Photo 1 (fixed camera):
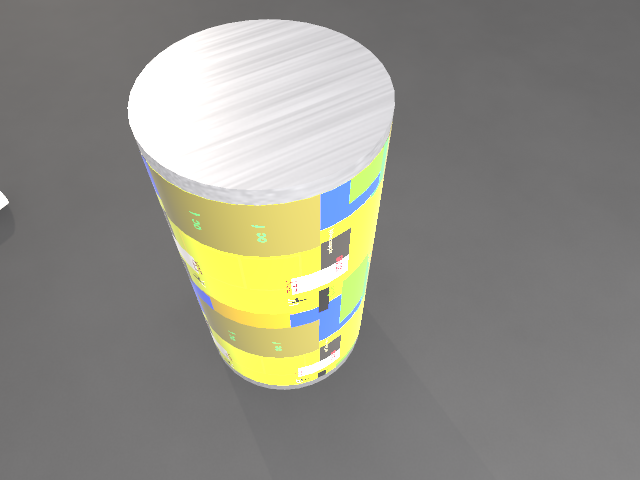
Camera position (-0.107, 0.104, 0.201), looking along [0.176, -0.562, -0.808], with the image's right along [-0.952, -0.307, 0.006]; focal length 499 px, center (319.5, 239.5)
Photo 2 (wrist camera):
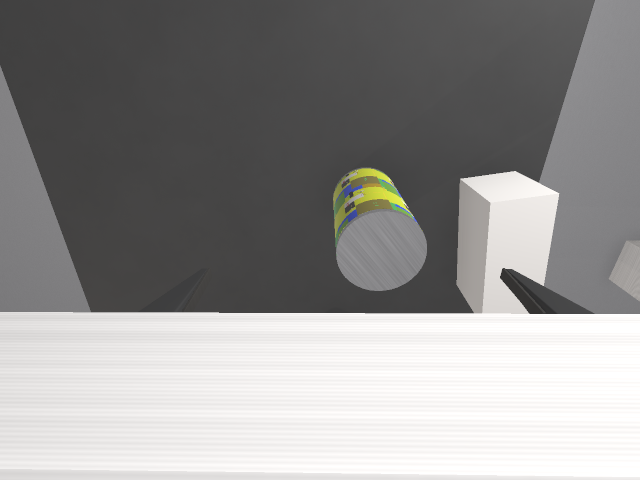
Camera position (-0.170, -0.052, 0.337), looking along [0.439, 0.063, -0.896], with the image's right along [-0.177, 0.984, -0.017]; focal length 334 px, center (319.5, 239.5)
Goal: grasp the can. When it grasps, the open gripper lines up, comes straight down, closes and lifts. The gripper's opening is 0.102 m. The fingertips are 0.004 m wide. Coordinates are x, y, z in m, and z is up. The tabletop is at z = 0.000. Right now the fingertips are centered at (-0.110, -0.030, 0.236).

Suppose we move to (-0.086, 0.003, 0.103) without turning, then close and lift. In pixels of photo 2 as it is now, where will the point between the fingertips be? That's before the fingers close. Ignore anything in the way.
(378, 211)

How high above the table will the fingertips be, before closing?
0.103 m

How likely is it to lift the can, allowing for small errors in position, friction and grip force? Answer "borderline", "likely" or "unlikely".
unlikely

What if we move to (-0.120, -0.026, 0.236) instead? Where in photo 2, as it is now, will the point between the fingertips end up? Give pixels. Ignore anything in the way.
(373, 248)

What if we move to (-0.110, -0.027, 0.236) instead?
(364, 274)

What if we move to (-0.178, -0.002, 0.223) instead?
(491, 77)

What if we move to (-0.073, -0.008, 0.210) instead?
(380, 316)

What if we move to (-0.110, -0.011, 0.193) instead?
(387, 230)

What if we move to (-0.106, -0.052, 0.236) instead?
(292, 272)

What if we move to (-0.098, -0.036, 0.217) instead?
(331, 269)

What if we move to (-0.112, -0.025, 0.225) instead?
(366, 255)
